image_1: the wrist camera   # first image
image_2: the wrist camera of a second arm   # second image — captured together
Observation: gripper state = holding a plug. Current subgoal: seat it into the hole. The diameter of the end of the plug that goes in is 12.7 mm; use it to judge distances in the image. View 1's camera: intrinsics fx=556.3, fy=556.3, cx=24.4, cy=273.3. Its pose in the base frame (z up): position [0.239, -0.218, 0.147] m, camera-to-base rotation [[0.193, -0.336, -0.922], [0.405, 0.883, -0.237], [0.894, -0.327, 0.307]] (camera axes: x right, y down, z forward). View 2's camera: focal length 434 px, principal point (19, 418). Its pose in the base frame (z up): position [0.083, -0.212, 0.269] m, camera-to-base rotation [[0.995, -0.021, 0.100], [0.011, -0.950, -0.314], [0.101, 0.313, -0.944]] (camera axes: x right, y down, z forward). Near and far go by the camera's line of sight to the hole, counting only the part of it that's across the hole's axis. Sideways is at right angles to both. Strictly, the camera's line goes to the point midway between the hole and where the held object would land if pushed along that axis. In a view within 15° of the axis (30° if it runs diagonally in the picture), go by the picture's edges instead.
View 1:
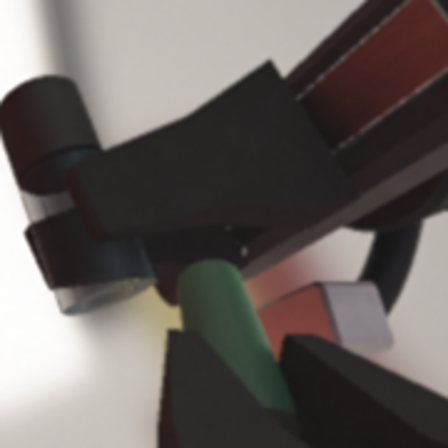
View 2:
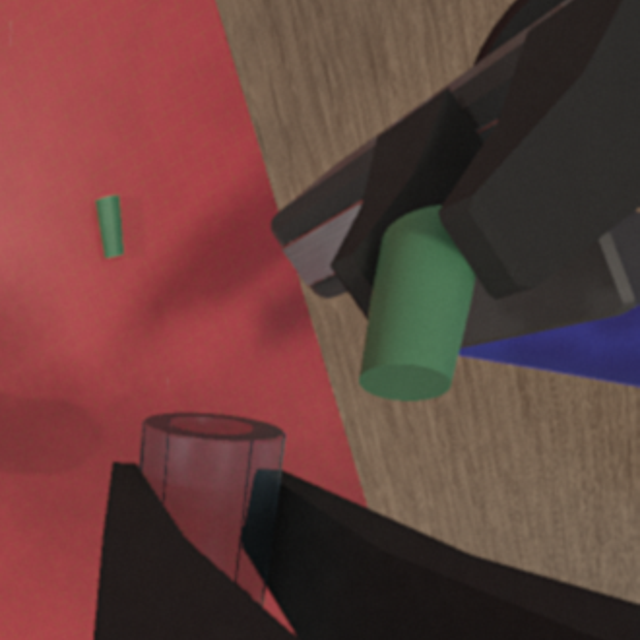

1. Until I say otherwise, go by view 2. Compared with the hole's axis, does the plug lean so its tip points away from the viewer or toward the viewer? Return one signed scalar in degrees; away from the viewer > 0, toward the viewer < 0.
-37
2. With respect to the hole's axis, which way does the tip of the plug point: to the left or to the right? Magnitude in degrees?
5° left
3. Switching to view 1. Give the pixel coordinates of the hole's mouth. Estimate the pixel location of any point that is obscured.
(108, 298)
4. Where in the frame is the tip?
(207, 283)
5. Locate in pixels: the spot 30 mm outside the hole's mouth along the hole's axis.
(156, 427)
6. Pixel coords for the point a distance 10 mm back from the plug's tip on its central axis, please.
(219, 323)
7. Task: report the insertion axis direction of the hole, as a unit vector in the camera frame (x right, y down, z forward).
[-0.31, -0.91, 0.27]
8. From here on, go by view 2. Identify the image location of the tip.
(402, 383)
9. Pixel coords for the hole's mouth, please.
(209, 424)
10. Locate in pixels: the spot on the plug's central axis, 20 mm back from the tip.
(420, 285)
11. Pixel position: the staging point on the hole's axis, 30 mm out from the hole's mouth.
(227, 241)
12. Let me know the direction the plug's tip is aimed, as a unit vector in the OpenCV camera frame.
[-0.40, 0.87, -0.27]
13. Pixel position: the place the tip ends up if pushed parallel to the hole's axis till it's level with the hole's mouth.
(393, 430)
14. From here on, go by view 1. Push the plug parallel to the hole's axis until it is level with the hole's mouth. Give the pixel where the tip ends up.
(191, 245)
